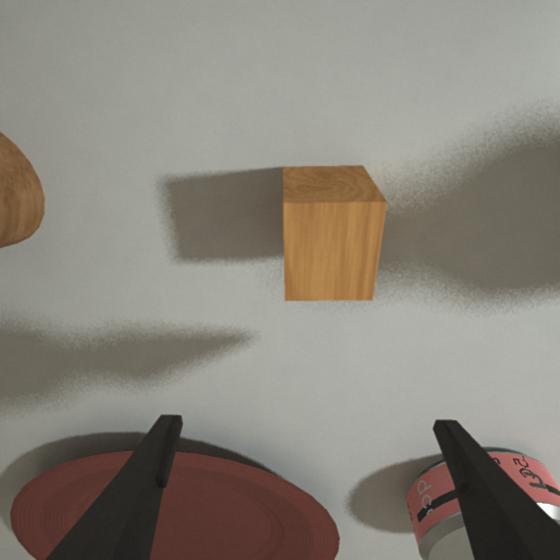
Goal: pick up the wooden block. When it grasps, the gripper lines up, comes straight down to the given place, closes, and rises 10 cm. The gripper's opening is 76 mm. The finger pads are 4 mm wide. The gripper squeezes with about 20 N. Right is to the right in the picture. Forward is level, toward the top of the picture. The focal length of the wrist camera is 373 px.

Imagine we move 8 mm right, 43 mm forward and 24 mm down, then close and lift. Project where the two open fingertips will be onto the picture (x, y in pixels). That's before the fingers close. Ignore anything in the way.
(206, 256) and (463, 261)

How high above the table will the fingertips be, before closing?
32 mm

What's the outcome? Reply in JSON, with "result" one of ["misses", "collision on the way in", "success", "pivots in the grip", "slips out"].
{"result": "success"}

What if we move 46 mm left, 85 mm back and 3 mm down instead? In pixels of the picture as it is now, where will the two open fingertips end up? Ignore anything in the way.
(104, 539) and (280, 542)

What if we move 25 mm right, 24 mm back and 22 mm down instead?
(267, 411) and (463, 414)
